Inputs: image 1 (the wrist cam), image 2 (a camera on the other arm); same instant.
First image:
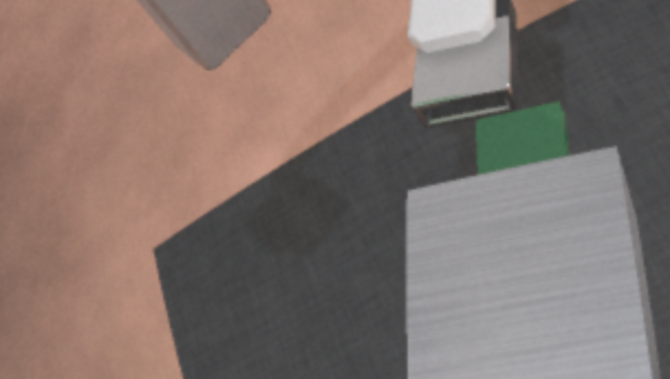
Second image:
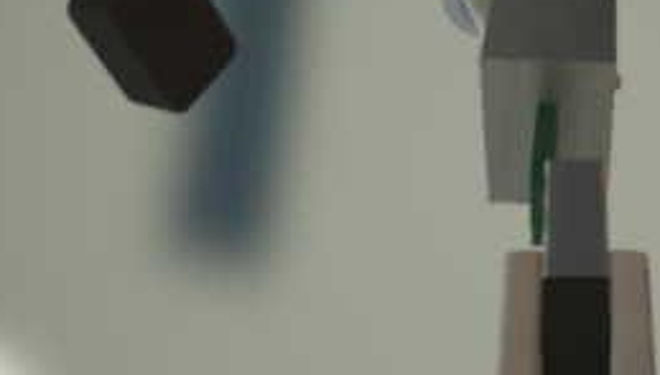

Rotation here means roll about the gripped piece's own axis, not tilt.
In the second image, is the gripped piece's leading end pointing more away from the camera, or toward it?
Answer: toward

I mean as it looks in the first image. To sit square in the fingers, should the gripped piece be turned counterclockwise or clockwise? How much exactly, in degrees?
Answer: clockwise, 13°
